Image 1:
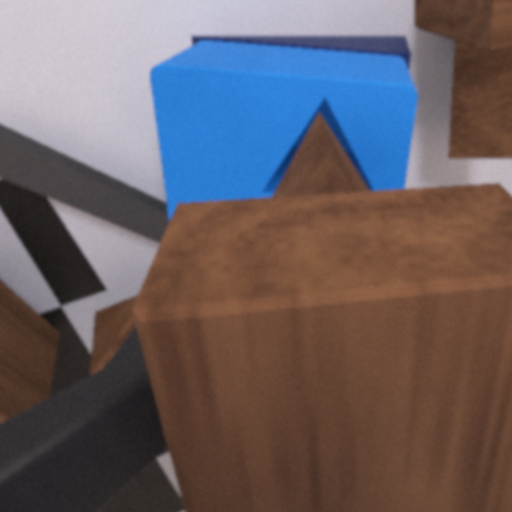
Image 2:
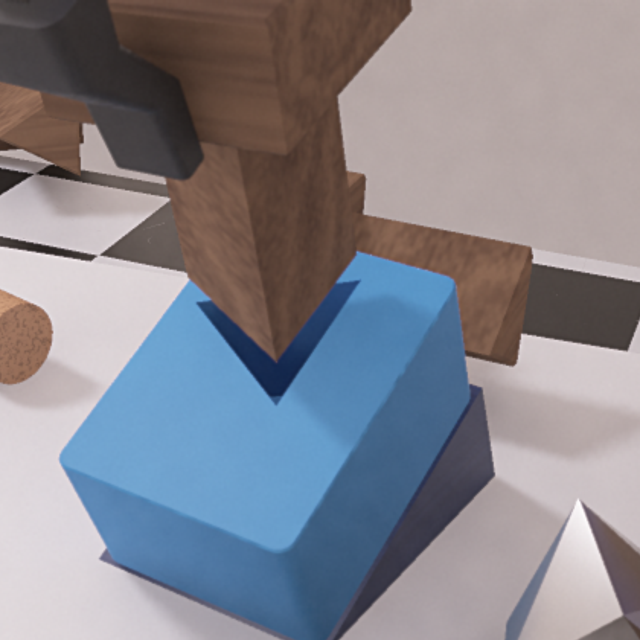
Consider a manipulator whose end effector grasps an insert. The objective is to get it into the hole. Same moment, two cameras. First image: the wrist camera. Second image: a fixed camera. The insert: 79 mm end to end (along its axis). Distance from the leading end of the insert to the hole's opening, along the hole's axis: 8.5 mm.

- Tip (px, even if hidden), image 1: [320, 181]
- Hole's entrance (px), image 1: [321, 165]
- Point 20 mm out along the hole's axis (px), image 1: [315, 198]
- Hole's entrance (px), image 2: [276, 327]
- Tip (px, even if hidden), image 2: [274, 301]
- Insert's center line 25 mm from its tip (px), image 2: [256, 201]
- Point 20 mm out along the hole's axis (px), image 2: [258, 263]
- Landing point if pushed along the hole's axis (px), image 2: [281, 327]
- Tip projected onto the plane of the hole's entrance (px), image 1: [323, 168]

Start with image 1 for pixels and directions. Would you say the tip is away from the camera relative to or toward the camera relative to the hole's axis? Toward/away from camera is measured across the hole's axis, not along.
Away

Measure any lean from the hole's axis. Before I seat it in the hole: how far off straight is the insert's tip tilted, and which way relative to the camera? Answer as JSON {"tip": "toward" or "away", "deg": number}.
{"tip": "away", "deg": 3}

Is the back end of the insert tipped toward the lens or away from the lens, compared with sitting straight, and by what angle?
Toward the lens, 3°

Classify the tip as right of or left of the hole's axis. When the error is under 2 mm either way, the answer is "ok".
ok

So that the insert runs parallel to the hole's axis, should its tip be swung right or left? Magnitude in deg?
9° right

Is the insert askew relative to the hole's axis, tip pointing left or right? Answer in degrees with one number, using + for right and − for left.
-9

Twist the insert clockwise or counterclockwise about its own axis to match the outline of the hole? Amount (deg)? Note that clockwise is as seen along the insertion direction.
4° clockwise

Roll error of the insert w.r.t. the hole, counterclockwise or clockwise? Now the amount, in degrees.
4° counterclockwise

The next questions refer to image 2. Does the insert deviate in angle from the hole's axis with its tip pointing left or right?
Left

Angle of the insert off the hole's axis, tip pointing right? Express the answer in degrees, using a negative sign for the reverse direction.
-5

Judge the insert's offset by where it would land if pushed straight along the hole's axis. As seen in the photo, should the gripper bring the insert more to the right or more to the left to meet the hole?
It should bring it more to the left.
